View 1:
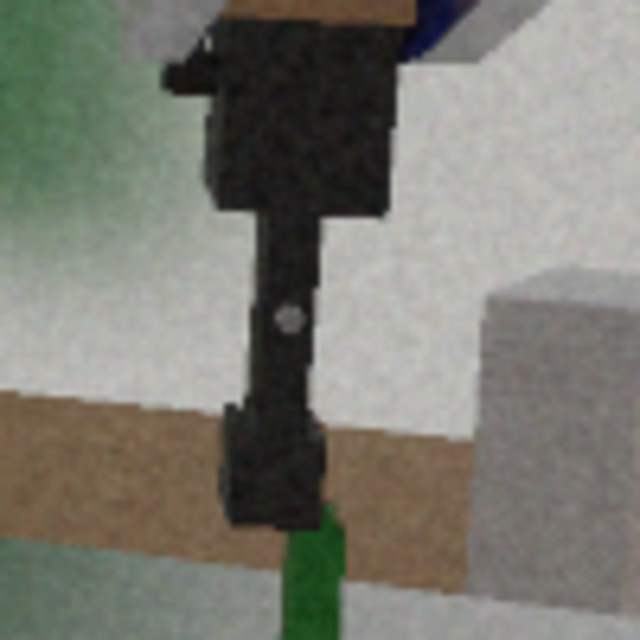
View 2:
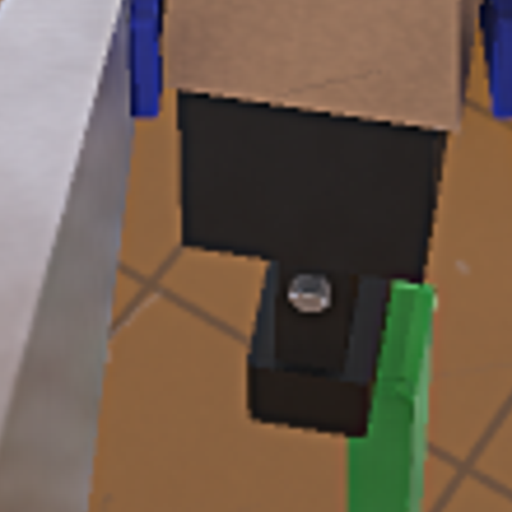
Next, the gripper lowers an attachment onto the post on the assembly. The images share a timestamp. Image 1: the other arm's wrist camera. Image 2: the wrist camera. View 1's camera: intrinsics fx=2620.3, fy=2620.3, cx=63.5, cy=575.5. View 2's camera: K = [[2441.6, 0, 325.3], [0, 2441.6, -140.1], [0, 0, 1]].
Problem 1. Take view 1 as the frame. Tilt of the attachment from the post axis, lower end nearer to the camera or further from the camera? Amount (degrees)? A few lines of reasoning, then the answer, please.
If it were straight, the attachment would be seen about 78° from end-on
It's seen about 75° from end-on
Its upper end leans 78 - 75 = 3° nearer to the camera, so its lower end points further from the camera
Final answer: 3° further

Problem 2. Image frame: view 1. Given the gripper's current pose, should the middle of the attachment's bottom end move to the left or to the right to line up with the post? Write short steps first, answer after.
Lower end at (267, 510), post at (315, 511)
Gap along the axis ≈ 0.6 mm
Pushed straight on, it lands at (267, 516)
Its miss has a component of 47.8 px to the left
Scale that way ≈ 9.55 px/mm
Offset = 47.8 / 9.55 = 5.0 mm
Final answer: right

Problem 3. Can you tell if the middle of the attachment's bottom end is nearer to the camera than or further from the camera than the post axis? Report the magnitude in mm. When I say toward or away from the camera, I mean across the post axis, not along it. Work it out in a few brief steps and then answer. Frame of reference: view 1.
View 1: lower end at (267, 510), post at (315, 511)
View 2: lower end at (322, 346), post at (392, 330)
Let g be the gap along the axis, d the offset away from view 1's camera, and s the offset to the right in view 1
s ≈ -5.0 mm
In view 1 it looks -0.1 mm out along the axis: 0.98 g + 0.21 d = -0.1
In view 2 it looks -1.5 mm out along the axis: 0.52 g + 0.83 d - 0.19 s = -1.5
Solving: g = 0.6 mm, d = -3.3 mm
Final answer: 3.3 mm nearer
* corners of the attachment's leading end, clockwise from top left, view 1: (217, 490), (306, 494), (321, 532), (226, 528)
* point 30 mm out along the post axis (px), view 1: (328, 226)
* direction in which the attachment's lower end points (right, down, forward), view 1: [-0.05, 0.96, 0.28]
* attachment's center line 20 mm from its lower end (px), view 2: (327, 217)
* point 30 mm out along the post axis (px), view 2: (400, 111)
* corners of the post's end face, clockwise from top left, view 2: (373, 270), (432, 280), (412, 392), (350, 381)
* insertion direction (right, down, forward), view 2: [0.00, 0.67, 0.74]
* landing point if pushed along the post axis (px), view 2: (322, 350)

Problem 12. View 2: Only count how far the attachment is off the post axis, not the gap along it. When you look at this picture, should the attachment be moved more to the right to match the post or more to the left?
right

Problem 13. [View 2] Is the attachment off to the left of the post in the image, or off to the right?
It's off to the left.

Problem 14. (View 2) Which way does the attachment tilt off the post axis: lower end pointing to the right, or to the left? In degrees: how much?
1° left
